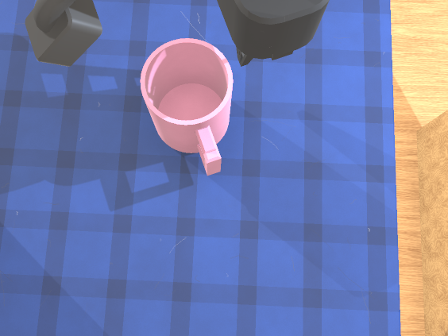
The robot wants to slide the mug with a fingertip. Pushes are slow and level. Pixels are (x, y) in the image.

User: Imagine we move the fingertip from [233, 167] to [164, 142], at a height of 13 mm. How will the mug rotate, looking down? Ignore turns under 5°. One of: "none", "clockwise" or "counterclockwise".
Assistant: clockwise
